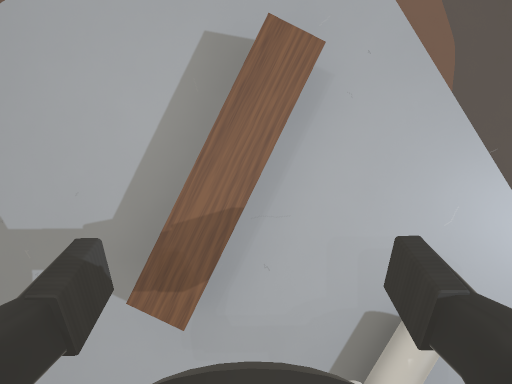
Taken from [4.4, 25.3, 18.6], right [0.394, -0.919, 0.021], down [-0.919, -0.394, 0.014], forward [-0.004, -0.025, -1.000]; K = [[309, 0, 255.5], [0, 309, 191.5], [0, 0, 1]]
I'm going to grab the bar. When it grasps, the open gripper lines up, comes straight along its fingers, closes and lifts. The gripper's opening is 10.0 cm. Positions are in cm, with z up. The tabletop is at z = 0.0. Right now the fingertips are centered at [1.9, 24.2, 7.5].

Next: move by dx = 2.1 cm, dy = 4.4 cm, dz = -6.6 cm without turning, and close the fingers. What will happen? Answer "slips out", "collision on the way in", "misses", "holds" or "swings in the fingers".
holds

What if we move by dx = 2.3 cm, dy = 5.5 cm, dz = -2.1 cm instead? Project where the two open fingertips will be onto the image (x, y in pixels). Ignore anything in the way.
[32, 151] and [270, 150]

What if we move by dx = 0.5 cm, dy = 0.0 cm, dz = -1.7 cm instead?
[133, 242] and [374, 240]

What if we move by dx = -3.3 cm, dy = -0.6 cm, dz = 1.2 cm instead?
[67, 380] and [381, 374]
